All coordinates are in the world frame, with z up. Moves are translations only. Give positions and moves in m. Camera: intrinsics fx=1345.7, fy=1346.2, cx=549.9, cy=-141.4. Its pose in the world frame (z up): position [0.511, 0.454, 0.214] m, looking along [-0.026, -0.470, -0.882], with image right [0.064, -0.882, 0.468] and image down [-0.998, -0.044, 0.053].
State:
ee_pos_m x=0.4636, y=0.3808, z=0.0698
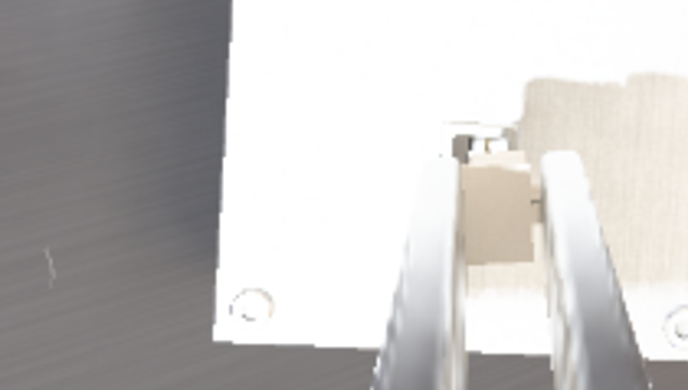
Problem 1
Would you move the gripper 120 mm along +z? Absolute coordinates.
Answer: x=0.4636, y=0.3808, z=0.1898
